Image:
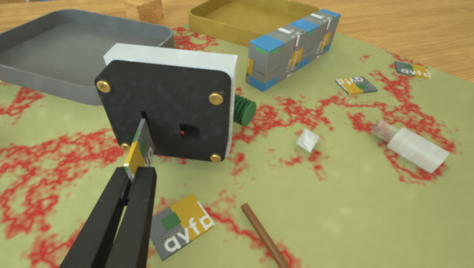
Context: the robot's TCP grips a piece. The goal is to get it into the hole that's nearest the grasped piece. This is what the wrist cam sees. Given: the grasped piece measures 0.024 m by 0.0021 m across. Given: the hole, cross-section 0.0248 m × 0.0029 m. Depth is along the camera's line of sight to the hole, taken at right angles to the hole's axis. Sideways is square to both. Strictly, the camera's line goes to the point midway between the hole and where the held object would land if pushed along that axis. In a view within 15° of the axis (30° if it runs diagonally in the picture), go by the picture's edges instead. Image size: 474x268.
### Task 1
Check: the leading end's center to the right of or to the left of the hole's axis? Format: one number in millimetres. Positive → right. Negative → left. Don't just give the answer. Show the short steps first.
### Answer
Leading end at (148, 134), hole at (147, 128)
Gap along the axis ≈ 2.4 mm
Pushed straight in, it lands at (150, 131)
Its miss has a component of 3.9 px right
Scale that way ≈ 1.83 px/mm
Offset = 3.9 / 1.83 = 2.1 mm
=> 2.1

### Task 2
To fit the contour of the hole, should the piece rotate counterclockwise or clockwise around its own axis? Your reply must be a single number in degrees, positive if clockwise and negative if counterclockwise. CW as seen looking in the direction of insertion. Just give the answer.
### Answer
3

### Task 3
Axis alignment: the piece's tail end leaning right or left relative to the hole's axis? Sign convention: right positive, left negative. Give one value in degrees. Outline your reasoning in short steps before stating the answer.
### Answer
Leading end at (148, 134)
20 mm back along its center line: (139, 161)
If it were straight, that would be at (134, 161)
The difference has a component of 4.2 px right
At about 2.04 px/mm, that's 4.2 / 2.04 = 2.1 mm
Its tail end leans asin(2.1 / 20) = 6° that way, so its leading end points left
=> 6

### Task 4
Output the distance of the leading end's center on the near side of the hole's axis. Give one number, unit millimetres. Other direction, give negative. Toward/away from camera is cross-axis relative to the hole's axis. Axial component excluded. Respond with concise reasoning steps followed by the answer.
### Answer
Leading end at (148, 134), hole at (147, 128)
Gap along the axis ≈ 2.4 mm
Pushed straight in, it lands at (150, 131)
Its miss has a component of 2.0 px to the far side
Scale that way ≈ 1.14 px/mm
Offset = 2.0 / 1.14 = 1.8 mm
=> -1.8

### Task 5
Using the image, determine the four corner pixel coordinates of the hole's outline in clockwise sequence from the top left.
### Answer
(140, 110), (145, 111), (153, 143), (149, 142)

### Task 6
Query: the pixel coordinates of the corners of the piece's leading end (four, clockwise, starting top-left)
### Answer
(141, 118), (145, 118), (154, 148), (151, 148)

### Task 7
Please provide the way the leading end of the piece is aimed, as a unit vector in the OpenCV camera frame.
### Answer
[0.00, -0.70, 0.72]
